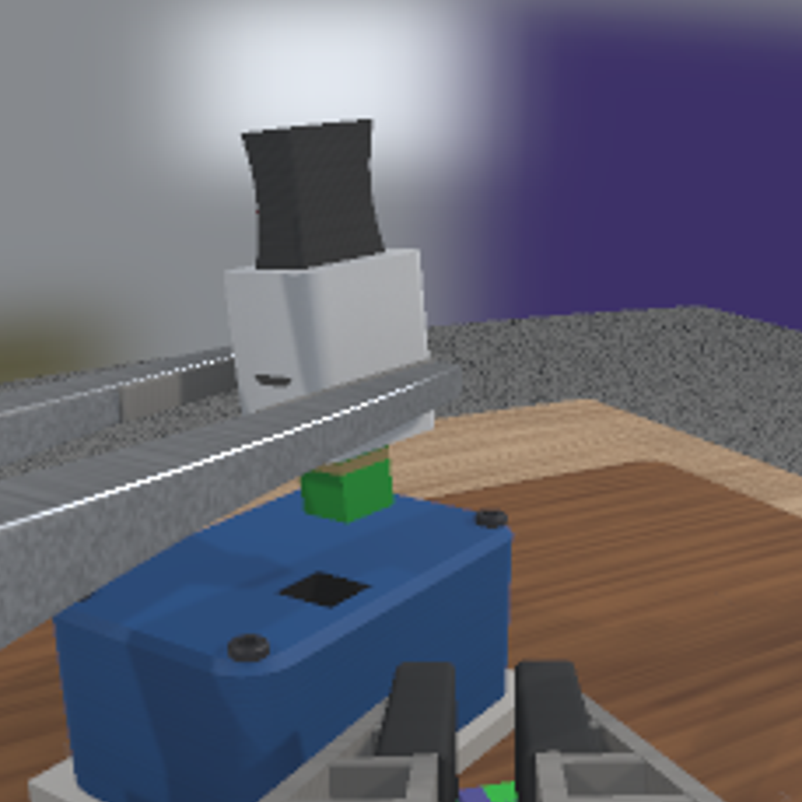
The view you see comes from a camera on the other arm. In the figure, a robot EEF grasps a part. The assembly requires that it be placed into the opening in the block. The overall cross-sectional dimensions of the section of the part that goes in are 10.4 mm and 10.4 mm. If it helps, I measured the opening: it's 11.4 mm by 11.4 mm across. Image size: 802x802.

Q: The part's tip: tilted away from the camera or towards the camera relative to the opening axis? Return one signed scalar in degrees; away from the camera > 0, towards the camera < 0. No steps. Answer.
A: -1

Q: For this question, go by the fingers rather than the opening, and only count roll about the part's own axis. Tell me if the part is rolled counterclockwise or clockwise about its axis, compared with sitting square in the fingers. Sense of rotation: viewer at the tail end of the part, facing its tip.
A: Clockwise

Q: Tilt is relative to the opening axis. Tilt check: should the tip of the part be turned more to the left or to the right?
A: left

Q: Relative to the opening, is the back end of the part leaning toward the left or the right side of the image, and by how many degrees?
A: Toward the left side, 6 degrees

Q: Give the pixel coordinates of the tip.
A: (349, 509)

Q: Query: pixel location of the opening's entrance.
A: (323, 589)

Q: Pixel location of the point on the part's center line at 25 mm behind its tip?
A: (331, 359)

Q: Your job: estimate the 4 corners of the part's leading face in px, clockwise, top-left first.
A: (306, 513), (350, 496), (392, 505), (347, 523)

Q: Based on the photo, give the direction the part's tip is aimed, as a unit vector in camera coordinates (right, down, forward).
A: [0.07, 0.90, 0.44]

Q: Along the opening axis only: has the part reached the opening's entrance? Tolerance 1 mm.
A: No

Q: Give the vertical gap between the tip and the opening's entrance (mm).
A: 12.2

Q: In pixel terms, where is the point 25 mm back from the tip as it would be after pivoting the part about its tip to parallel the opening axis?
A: (348, 358)

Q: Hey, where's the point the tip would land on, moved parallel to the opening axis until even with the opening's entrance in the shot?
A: (350, 579)
